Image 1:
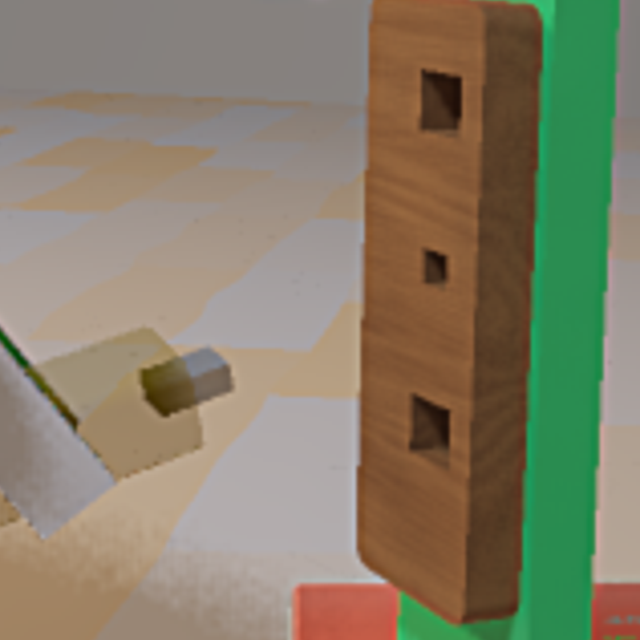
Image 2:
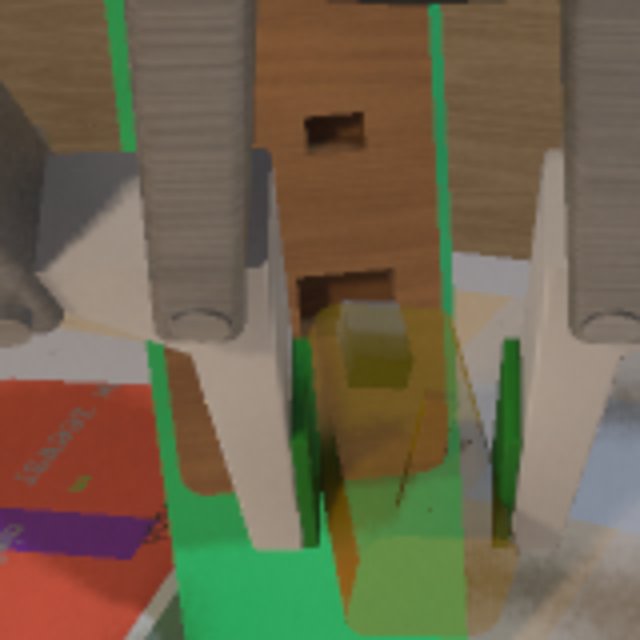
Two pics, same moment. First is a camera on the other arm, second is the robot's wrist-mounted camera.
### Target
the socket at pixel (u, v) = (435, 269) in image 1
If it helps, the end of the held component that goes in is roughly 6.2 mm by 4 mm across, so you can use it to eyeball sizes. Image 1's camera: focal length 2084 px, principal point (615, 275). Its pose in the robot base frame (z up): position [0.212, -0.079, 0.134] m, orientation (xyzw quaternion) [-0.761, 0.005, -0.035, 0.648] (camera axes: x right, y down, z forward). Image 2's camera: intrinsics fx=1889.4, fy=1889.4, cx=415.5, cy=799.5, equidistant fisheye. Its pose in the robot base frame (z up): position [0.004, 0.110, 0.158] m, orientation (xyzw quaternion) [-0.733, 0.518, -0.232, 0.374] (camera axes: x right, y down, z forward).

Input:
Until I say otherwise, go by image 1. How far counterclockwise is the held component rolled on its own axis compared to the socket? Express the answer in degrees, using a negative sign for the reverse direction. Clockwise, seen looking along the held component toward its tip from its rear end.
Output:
-11
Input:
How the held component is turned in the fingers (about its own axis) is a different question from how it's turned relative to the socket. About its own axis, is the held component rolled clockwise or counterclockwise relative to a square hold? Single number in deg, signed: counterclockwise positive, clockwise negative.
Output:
-10
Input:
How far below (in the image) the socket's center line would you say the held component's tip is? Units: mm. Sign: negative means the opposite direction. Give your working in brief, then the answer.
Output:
Tip at (222, 367), socket at (435, 269)
Gap along the axis ≈ 30.1 mm
Pushed straight in, it lands at (432, 353)
Its miss has a component of 83.2 px toward the bottom of the picture
Scale that way ≈ 7.36 px/mm
Offset = 83.2 / 7.36 = 11.3 mm
So: +11.3
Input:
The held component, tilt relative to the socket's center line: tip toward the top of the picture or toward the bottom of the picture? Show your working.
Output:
Tip at (222, 367)
20 mm back along its center line: (75, 422)
If it were straight, that would be at (68, 378)
The difference has a component of 44.6 px toward the bottom of the picture
At about 8.06 px/mm, that's 44.6 / 8.06 = 5.5 mm
Its rear end leans asin(5.5 / 20) = 16° that way, so its tip points toward the top of the picture
So: Up
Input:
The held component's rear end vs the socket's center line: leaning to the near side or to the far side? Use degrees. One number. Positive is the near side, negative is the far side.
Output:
-2
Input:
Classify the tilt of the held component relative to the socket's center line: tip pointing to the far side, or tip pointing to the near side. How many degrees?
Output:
2 degrees to the near side
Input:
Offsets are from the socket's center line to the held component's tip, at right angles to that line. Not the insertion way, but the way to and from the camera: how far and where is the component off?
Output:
2.3 mm too far from the camera
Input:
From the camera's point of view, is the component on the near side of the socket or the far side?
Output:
The far side.
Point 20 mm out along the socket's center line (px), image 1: (297, 276)
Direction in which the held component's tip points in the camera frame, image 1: [0.82, -0.32, 0.48]
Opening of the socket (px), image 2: (335, 133)
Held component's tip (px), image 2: (367, 315)
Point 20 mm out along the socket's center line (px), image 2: (351, 186)
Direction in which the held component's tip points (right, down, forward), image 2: [-0.16, -0.79, 0.58]
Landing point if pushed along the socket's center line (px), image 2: (341, 222)
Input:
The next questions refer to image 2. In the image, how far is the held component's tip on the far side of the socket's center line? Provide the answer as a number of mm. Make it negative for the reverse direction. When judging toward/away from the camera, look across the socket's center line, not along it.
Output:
+11.3
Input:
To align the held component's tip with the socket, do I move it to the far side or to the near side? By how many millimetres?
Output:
11.3 mm to the near side
